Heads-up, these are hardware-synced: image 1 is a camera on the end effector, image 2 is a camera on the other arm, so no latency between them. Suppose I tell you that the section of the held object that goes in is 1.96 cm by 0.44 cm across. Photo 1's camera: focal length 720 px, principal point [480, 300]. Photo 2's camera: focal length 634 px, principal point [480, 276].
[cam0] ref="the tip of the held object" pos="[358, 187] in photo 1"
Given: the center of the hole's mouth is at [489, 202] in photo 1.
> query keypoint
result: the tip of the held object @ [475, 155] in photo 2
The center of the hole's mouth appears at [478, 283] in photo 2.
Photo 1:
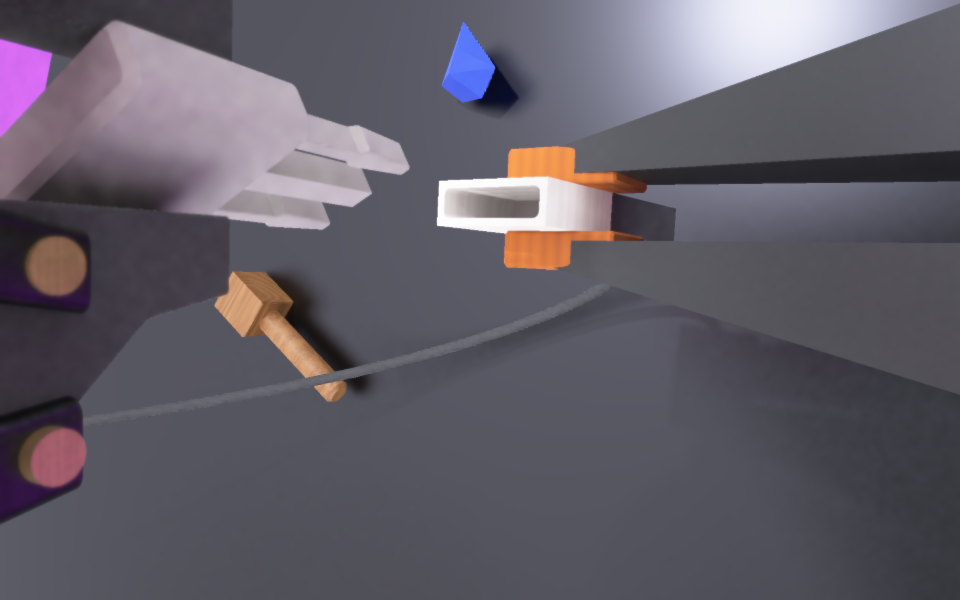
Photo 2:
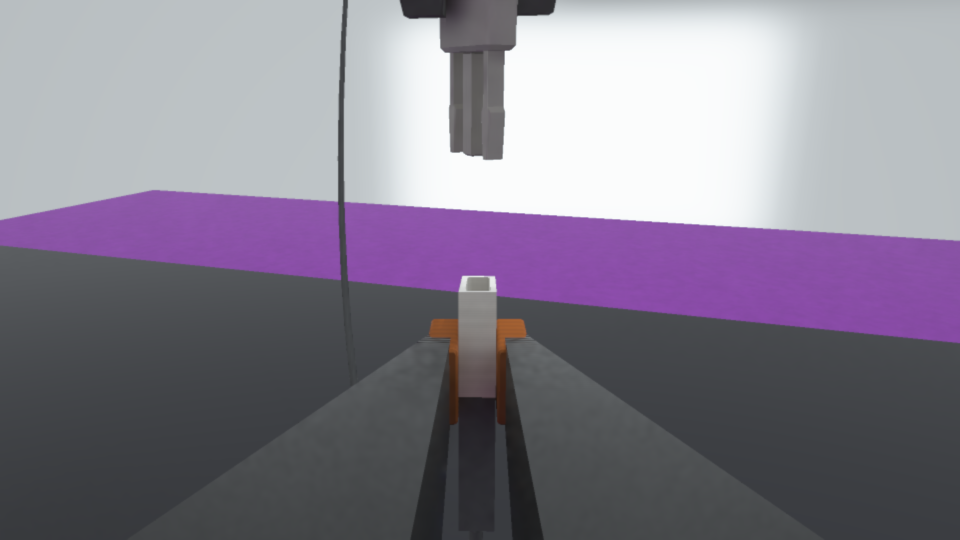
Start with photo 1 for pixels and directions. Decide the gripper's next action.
Swing the held object's back end 8.9 deg to the far side, pivoting on its tip. Turn it 30.2 deg clockwise, as seen from its back end. Shift the held object 1.1 mm toward the top of the picture and 1.6 mm to the near side. Then slide it straight in.
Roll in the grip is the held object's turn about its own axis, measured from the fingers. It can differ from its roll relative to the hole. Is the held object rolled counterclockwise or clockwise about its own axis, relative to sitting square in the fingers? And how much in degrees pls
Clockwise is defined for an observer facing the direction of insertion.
30.1 deg counterclockwise
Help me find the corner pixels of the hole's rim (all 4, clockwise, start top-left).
[444, 188], [540, 184], [538, 218], [443, 218]
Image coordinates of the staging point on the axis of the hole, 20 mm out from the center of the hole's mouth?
[412, 189]
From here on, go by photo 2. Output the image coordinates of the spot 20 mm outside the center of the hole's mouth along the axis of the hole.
[478, 197]
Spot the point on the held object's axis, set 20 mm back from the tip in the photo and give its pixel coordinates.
[475, 63]
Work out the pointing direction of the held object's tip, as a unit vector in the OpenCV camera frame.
[-0.01, 0.95, 0.30]
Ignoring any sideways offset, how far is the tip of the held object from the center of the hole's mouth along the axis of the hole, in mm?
29.4 mm
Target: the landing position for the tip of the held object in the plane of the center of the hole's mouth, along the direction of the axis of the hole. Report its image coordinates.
[474, 282]
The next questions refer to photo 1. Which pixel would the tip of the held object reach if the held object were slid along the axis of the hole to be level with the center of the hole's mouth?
[481, 207]
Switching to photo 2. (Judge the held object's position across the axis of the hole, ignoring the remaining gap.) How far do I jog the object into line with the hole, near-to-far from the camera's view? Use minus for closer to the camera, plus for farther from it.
-1.8 mm
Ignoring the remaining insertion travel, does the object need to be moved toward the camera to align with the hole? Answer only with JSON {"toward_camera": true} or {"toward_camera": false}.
{"toward_camera": true}
